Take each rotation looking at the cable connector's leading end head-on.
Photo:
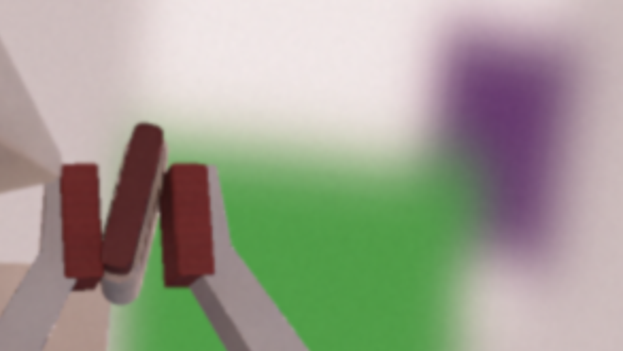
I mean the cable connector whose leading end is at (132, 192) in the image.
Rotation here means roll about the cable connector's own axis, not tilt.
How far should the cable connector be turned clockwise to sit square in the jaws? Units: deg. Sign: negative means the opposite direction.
-17.0
